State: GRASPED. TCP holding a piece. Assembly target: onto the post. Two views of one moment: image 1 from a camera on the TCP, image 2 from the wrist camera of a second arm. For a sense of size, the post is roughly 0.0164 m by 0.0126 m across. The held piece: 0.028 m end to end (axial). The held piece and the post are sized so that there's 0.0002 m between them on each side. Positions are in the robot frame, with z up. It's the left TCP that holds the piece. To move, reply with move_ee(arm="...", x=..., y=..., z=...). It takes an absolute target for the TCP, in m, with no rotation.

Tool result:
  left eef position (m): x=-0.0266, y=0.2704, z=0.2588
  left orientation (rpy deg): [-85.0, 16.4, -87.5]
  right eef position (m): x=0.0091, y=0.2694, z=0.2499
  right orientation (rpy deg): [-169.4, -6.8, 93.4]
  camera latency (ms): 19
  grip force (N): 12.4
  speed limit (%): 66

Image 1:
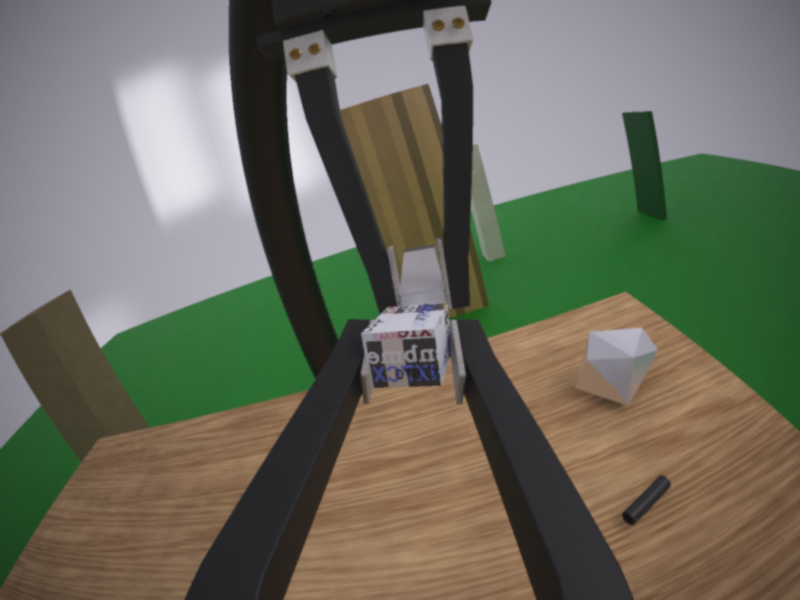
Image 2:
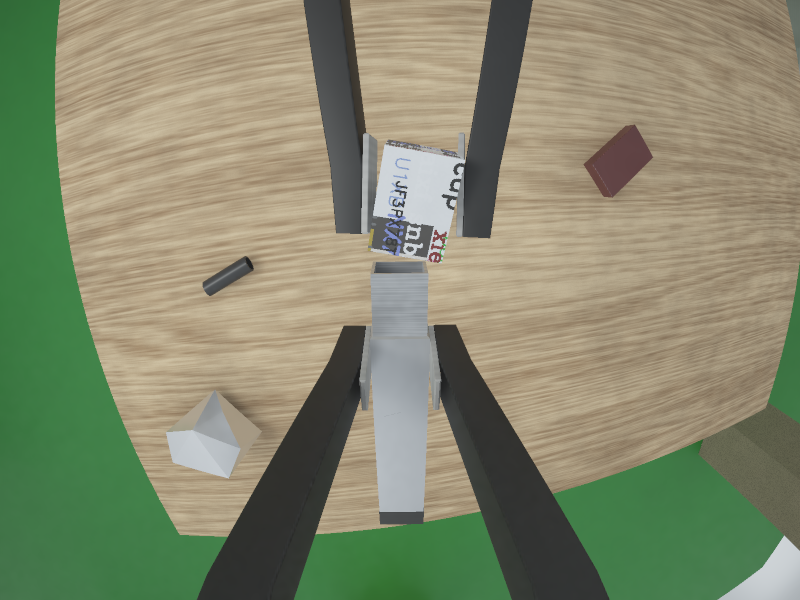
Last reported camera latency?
19 ms
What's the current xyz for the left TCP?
x=-0.0266, y=0.2704, z=0.2588
